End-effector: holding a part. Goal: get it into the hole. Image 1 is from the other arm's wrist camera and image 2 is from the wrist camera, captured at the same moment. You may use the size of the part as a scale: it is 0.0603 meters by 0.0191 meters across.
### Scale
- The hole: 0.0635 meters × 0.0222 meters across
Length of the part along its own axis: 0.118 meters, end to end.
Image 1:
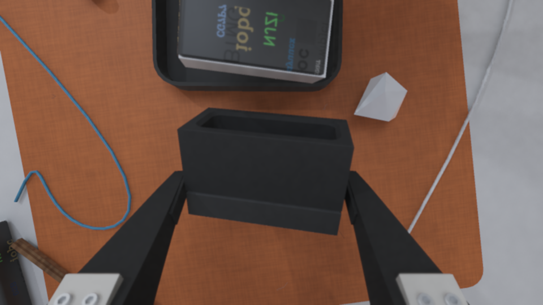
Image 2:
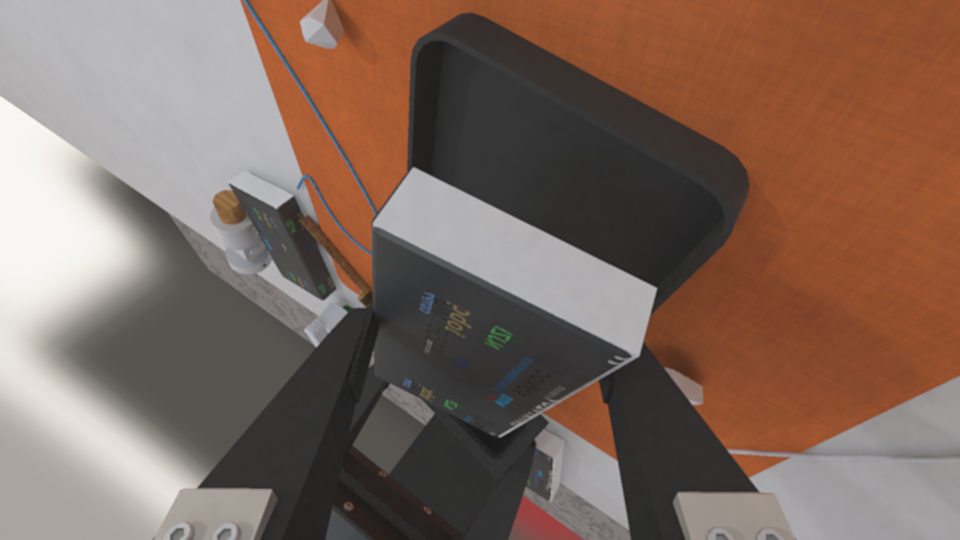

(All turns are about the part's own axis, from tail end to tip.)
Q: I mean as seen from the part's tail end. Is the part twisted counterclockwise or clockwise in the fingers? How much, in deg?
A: Clockwise, 23°
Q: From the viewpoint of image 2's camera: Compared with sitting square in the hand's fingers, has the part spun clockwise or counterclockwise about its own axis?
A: Clockwise
